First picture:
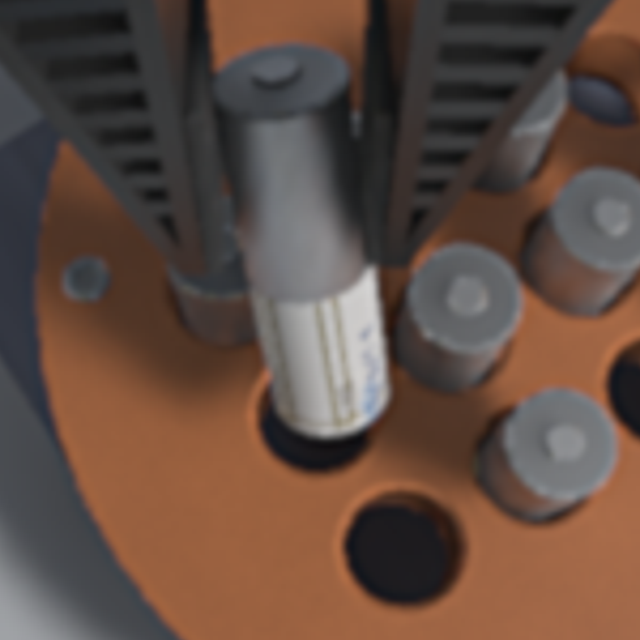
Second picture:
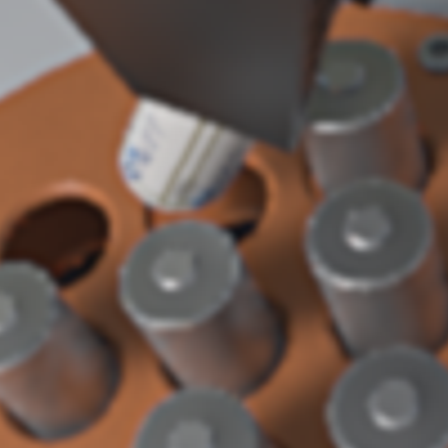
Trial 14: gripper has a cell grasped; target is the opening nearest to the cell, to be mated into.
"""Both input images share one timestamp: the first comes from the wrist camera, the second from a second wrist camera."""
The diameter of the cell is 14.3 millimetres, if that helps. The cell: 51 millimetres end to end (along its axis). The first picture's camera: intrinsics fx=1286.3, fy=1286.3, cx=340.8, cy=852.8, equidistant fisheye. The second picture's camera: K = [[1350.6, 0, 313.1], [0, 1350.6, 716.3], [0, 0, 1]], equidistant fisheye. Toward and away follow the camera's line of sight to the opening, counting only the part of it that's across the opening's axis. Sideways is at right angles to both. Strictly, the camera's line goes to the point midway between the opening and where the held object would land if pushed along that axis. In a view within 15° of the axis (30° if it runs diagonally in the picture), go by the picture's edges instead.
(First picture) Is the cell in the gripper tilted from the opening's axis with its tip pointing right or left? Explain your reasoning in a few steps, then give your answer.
Tip at x=331, y=394
50 mm back along its center line: x=277, y=78
If it were straight, that would be at x=344, y=286
The difference has a component of 67.7 px left
At about 10.59 px/mm, that's 67.7 / 10.59 = 6.4 mm
Its rear end leans asin(6.4 / 50) = 7° that way, so its tip points right
Answer: right

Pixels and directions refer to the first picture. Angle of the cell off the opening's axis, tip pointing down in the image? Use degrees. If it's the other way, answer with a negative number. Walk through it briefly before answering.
Tip at x=331, y=394
50 mm back along its center line: x=277, y=78
If it were straight, that would be at x=344, y=286
The difference has a component of 233.5 px up in the image
At about 9.42 px/mm, that's 233.5 / 9.42 = 24.8 mm
Its rear end leans asin(24.8 / 50) = 30° that way, so its tip points down in the image
Answer: +30

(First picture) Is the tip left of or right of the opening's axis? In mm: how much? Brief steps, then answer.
Tip at x=331, y=394, opening at x=315, y=414
Gap along the axis ≈ 12.5 mm
Pushed straight in, it lands at x=328, y=412
Its miss has a component of 13.6 px right
Scale that way ≈ 7.26 px/mm
Offset = 13.6 / 7.26 = 1.9 mm
Answer: right, 1.9 mm

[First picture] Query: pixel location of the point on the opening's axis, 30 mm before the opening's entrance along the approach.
x=318, y=366

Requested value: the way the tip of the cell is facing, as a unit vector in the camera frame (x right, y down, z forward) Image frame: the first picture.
[0.10, 0.36, 0.93]

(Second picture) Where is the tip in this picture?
x=176, y=162

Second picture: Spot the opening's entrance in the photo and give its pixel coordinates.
x=208, y=200

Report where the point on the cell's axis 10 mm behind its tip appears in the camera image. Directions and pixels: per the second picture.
x=195, y=125

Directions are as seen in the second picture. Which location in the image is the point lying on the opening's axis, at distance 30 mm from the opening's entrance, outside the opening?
x=137, y=69

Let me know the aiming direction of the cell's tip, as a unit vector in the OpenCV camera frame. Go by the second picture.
[-0.32, 0.07, 0.95]

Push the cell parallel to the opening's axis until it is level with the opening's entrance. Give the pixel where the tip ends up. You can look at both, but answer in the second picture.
x=203, y=212

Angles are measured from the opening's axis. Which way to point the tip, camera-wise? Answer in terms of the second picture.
Toward the camera.
